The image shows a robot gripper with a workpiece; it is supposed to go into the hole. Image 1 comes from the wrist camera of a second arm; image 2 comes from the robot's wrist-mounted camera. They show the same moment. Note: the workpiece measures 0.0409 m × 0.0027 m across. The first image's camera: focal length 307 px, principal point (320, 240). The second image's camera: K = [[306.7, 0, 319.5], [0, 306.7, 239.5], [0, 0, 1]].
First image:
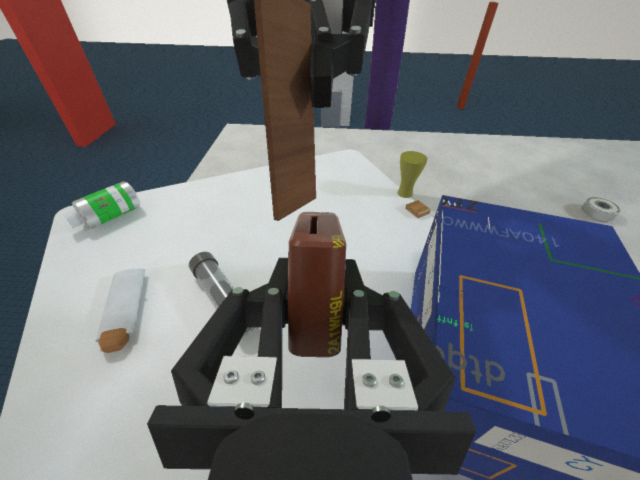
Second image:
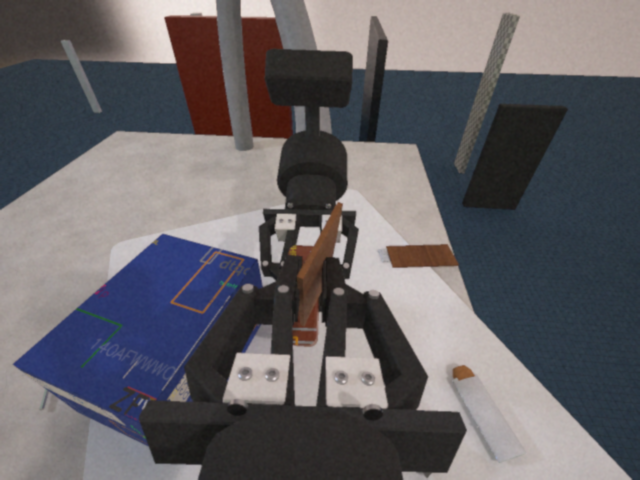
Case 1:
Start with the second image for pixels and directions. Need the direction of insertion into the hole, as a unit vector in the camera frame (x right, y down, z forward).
[0.02, 0.35, 0.94]

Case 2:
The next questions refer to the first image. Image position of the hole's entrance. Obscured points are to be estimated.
(313, 223)

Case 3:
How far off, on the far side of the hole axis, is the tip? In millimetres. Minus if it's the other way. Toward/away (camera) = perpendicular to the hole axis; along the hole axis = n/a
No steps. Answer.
6.8

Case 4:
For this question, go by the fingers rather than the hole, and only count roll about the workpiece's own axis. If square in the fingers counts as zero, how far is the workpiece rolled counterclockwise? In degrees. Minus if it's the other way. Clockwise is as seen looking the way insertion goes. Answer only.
-23.5

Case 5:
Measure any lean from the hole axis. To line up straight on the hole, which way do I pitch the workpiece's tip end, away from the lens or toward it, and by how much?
Toward the lens, 7.3°

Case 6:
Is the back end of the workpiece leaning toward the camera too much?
Yes

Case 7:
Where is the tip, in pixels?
(297, 208)

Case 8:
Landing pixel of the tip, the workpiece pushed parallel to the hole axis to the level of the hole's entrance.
(297, 220)

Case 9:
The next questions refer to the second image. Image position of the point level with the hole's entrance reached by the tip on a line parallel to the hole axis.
(316, 300)

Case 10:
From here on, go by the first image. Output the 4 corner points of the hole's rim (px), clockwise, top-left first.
(311, 216), (317, 216), (316, 233), (309, 233)

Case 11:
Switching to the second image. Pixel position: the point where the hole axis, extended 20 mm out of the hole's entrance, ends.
(302, 284)

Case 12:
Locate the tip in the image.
(315, 298)

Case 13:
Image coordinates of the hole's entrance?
(304, 290)

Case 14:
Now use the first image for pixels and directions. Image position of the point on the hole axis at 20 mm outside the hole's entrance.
(314, 182)

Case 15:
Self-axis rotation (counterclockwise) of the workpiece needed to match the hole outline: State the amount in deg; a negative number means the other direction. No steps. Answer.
23.5

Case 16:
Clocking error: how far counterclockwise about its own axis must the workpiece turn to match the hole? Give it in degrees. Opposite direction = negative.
23.5

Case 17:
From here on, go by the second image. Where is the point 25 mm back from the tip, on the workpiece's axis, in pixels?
(316, 286)

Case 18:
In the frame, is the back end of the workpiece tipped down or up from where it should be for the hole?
up

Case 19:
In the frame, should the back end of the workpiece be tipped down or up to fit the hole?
down

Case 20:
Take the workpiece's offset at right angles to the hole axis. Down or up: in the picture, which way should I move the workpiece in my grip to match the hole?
up
